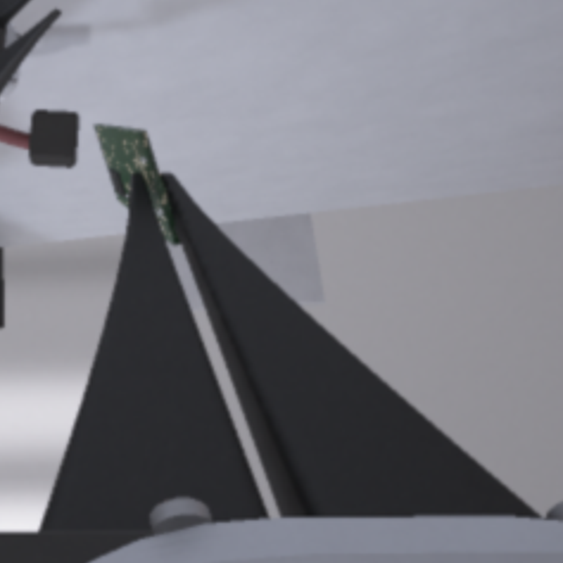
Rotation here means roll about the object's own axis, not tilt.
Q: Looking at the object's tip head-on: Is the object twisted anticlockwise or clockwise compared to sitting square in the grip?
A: clockwise
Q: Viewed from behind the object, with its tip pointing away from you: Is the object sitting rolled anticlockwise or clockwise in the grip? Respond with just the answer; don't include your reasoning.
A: anticlockwise
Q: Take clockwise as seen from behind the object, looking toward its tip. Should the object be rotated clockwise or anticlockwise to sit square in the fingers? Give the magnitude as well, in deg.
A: clockwise, 18.8°
